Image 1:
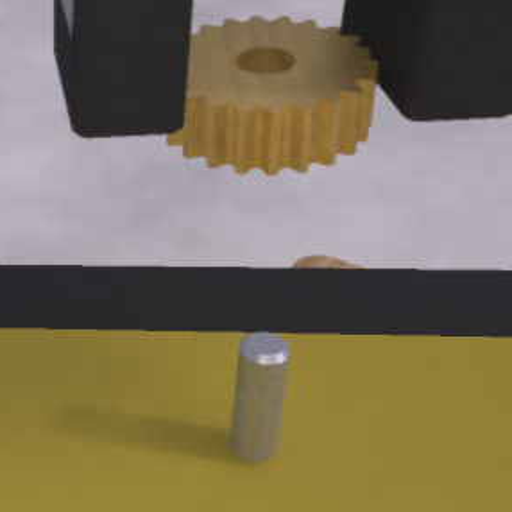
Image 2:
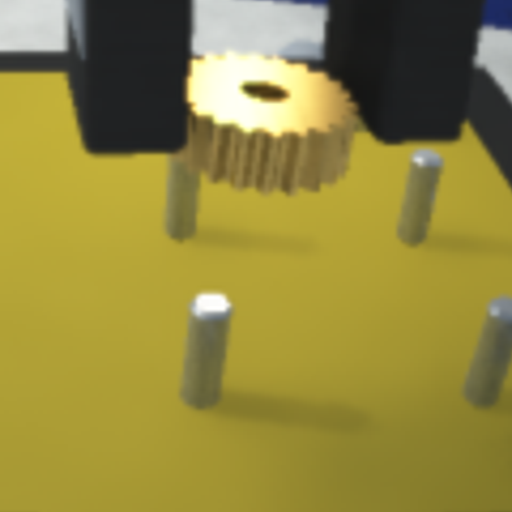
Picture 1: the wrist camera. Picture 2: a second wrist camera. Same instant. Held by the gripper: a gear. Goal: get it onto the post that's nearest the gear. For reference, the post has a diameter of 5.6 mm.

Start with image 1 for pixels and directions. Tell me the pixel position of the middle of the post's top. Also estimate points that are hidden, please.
(265, 343)
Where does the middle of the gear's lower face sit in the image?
(261, 120)
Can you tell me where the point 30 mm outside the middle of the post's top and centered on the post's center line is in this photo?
(295, 108)
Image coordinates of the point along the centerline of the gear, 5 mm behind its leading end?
(264, 78)
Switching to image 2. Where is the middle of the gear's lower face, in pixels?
(255, 148)
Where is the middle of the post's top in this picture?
(212, 302)
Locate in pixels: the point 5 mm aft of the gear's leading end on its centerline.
(261, 108)
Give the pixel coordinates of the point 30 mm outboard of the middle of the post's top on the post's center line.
(234, 92)
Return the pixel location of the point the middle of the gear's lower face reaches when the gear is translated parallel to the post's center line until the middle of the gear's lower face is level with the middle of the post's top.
(231, 329)
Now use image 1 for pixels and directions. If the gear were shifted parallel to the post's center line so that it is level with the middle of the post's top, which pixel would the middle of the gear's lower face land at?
(241, 312)
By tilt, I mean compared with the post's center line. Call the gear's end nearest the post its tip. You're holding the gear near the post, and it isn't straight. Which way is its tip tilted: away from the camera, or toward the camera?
away
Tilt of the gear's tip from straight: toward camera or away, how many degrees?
Away, 2°
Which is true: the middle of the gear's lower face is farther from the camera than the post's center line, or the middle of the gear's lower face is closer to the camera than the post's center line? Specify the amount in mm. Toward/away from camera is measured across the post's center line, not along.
5.0 mm farther
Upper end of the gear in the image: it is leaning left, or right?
left
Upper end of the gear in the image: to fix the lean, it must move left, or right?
right
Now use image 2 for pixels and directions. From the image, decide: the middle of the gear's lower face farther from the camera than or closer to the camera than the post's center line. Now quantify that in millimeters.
5.0 mm closer
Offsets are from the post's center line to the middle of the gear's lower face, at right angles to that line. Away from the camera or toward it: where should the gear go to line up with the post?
Away from it
